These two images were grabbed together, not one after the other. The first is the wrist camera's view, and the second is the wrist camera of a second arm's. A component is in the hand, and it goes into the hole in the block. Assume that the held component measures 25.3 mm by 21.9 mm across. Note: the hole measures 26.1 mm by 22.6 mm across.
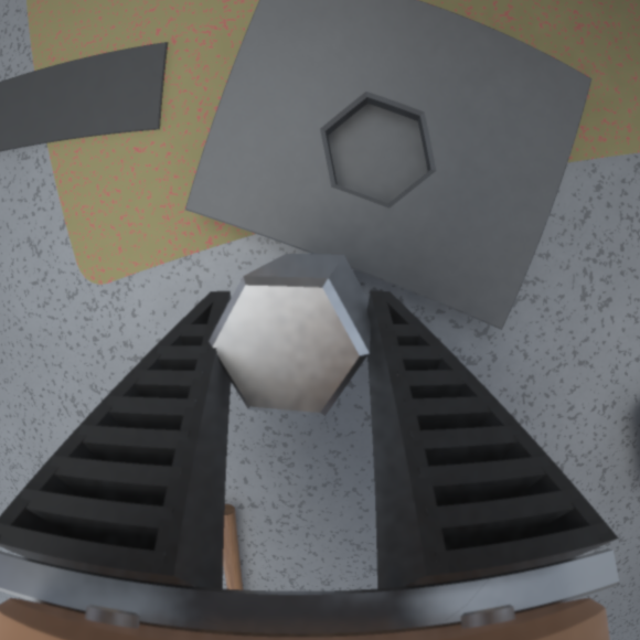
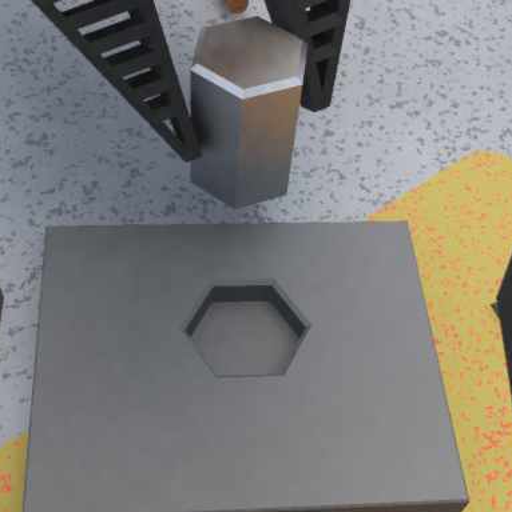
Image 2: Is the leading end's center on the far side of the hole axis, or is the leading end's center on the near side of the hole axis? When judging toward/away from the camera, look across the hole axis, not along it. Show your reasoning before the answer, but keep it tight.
Leading end at (241, 172), hole at (246, 326)
Gap along the axis ≈ 7.1 mm
Pushed straight in, it lands at (240, 192)
Its miss has a component of 132.0 px to the far side
Scale that way ≈ 3.52 px/mm
Offset = 132.0 / 3.52 = 37.5 mm
=> far side
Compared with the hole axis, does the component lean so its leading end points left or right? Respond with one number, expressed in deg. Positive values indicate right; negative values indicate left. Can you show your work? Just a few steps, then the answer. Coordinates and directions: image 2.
Leading end at (241, 172)
30 mm back along its center line: (249, 67)
If it were straight, that would be at (249, 68)
The difference has a component of 0.3 px left
At about 5.0 px/mm, that's 0.3 / 5.0 = 0.1 mm
Its top leans asin(0.1 / 30) = 0° that way
=> 0
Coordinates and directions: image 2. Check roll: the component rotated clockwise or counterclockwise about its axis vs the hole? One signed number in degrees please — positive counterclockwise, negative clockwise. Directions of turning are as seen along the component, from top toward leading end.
19
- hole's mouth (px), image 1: (378, 148)
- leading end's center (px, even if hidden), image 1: (315, 302)
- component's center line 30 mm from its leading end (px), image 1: (288, 343)
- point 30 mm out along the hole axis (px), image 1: (380, 121)
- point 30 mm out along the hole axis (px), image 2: (255, 238)
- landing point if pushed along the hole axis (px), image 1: (319, 296)
